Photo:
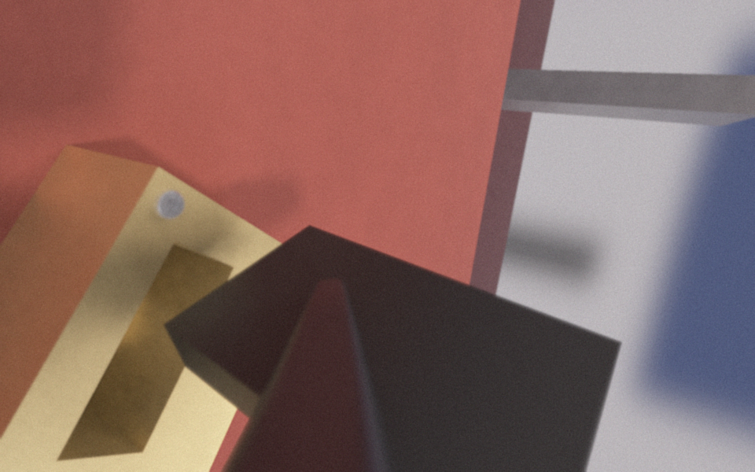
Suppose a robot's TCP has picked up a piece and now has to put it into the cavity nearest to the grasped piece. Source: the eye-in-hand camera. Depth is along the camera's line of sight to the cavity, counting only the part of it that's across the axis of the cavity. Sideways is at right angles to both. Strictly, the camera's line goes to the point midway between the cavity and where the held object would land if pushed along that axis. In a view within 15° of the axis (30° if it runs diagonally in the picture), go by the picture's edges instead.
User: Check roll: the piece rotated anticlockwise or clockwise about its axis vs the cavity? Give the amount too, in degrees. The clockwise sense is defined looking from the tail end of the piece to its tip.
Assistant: clockwise, 36°

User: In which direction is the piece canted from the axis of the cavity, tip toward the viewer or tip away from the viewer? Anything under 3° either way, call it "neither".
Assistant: neither

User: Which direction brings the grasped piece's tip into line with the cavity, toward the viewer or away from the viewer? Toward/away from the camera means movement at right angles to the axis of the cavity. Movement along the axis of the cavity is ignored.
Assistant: toward

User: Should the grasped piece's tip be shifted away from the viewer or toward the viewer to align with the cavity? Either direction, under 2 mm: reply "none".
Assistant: toward

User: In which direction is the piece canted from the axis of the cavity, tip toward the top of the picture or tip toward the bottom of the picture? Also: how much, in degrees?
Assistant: up, 5°

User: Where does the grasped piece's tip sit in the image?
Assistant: [253, 288]

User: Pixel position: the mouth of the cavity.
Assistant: [158, 349]

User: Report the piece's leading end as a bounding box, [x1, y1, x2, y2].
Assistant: [163, 224, 316, 367]

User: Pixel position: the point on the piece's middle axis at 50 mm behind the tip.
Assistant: [451, 395]

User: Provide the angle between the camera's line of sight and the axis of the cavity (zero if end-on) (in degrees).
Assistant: 42°

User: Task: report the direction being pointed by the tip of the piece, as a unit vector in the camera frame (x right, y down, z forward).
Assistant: [-0.81, -0.29, 0.51]

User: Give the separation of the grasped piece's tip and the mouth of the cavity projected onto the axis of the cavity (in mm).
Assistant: 12 mm

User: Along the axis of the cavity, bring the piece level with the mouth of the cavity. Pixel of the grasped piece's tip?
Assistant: [218, 274]

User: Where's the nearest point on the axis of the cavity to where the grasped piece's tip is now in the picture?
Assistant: [193, 370]
